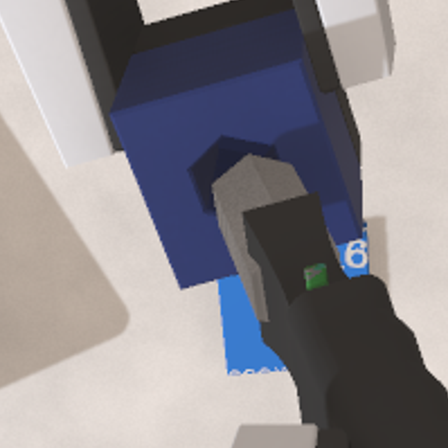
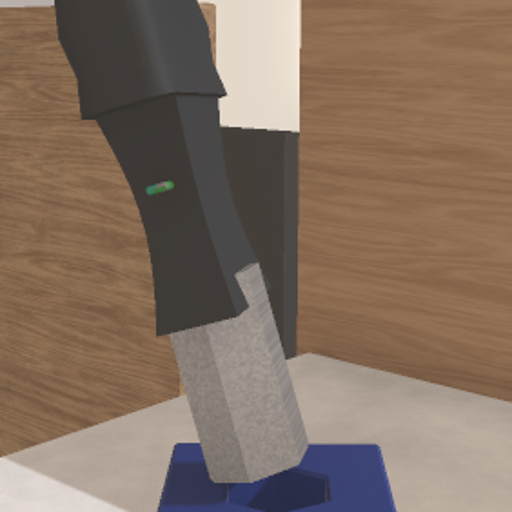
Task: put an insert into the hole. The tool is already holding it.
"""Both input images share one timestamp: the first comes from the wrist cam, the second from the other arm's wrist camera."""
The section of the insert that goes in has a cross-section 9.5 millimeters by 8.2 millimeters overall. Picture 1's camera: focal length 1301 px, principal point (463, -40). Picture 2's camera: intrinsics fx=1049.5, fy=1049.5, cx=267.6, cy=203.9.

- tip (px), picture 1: (254, 192)
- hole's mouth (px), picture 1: (239, 179)
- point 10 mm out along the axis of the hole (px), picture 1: (231, 230)
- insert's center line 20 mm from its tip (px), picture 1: (306, 302)
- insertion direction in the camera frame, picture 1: [-0.09, -0.32, 0.94]
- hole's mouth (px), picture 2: (276, 487)
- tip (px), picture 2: (261, 465)
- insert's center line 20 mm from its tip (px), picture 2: (200, 247)
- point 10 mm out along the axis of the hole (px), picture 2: (277, 377)
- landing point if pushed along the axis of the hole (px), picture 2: (261, 482)
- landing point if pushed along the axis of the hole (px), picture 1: (255, 184)
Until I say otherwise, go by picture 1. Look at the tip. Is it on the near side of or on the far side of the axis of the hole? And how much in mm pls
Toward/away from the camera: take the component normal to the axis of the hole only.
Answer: 0.4 mm to the far side
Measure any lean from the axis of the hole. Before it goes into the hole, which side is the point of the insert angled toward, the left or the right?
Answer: It's angled toward the left.
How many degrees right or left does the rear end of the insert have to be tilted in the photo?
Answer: 17° left.
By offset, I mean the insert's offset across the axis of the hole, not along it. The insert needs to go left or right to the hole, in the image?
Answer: Left
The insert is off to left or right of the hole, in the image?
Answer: Right
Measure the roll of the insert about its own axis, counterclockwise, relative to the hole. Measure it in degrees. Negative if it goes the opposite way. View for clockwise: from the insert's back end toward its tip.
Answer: -10
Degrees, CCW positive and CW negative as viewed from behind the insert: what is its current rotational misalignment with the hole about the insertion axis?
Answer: -10°
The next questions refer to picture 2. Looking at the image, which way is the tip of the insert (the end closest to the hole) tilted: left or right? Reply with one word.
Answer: right
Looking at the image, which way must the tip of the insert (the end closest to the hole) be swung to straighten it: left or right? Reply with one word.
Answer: left
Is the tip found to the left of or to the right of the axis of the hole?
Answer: left
